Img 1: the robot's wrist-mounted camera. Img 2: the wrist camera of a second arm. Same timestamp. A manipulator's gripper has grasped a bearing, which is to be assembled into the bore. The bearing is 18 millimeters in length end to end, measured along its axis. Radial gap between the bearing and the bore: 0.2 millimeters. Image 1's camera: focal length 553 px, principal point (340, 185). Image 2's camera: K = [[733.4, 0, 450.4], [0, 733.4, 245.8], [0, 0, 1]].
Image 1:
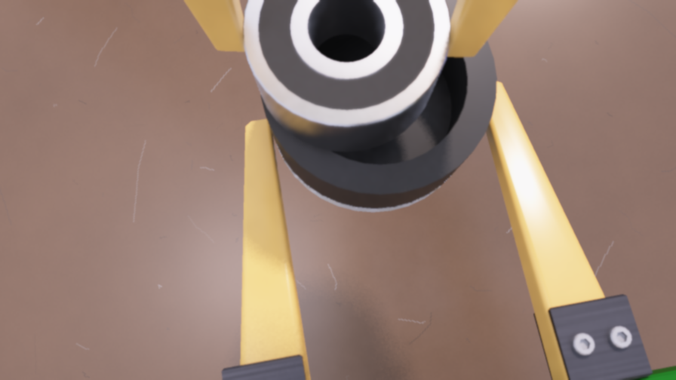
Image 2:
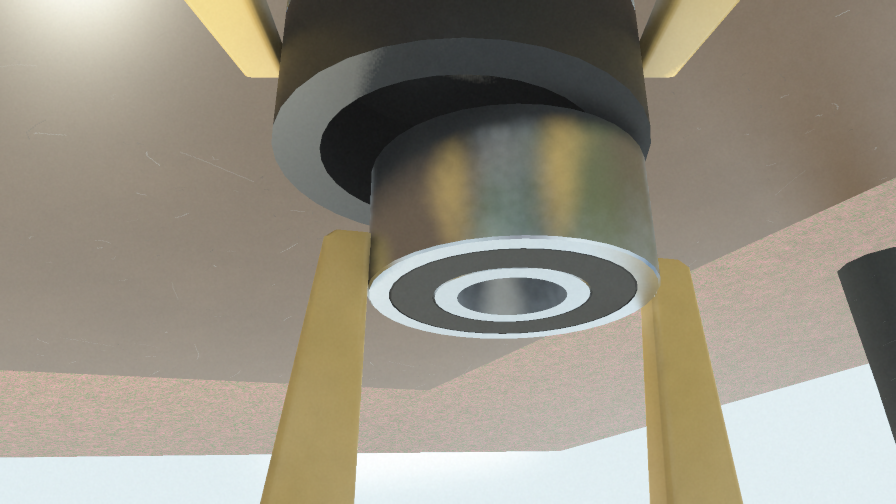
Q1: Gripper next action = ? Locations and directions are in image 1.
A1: Move the bearing 8 mm right and 1 mm towards the camera. Then guide it straight in.

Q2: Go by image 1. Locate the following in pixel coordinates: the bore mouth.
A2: (378, 77)

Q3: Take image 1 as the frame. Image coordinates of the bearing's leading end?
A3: (345, 65)

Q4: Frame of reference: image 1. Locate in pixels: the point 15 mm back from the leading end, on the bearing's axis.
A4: (346, 33)

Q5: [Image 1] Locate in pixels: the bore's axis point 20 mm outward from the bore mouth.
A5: (386, 35)

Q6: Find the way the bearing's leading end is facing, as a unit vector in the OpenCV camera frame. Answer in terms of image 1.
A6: [0.00, 0.20, 0.98]

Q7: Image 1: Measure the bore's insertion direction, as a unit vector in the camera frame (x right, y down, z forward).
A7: [-0.01, 0.20, 0.98]

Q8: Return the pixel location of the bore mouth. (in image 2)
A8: (460, 160)

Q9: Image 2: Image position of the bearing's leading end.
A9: (506, 182)

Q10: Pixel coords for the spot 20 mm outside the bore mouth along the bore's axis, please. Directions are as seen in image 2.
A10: (461, 291)

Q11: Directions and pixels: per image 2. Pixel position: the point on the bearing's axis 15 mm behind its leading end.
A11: (511, 277)

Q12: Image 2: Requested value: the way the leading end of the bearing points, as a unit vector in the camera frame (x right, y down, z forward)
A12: [-0.01, -0.91, 0.40]

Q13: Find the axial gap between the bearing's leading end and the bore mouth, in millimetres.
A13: 2 mm

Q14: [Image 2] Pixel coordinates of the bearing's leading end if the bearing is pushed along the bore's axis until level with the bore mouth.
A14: (506, 172)

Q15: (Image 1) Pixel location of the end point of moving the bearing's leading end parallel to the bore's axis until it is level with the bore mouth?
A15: (345, 68)
